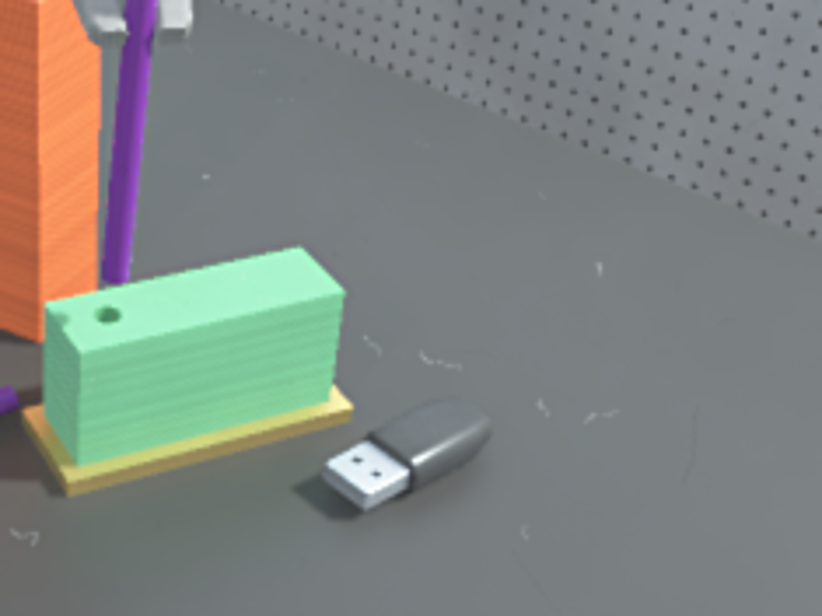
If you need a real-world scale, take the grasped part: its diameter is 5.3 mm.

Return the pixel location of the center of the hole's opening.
[107, 314]
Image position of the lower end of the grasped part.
[114, 276]
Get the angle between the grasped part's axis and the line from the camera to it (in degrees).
57
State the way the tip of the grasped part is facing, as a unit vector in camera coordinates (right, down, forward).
[-0.10, 0.80, 0.59]
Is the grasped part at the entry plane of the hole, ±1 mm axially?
No
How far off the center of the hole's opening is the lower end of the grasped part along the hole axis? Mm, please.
10 mm
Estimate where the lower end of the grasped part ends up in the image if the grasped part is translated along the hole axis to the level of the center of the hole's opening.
[113, 322]
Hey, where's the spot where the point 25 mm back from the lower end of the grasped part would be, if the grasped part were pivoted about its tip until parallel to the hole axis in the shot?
[118, 160]
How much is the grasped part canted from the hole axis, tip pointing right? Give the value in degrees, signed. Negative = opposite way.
-3
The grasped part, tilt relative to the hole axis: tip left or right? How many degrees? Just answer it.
3 degrees left
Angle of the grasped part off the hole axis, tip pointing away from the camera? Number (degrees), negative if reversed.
1
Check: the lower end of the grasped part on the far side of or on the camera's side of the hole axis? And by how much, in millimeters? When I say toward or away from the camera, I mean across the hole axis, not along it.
2 mm to the camera's side
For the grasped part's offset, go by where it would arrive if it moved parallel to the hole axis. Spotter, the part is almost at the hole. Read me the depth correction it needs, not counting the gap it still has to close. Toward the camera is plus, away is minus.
-2 mm
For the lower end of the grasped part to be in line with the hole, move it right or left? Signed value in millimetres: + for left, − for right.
1
